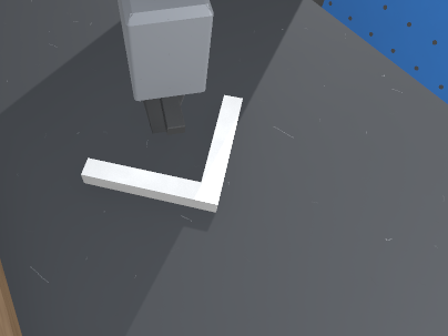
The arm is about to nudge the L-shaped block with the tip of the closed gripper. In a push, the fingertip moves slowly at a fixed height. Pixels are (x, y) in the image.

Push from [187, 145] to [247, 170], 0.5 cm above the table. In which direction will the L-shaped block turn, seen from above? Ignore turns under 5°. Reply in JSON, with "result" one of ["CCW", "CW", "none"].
{"result": "CW"}

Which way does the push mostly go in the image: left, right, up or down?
right
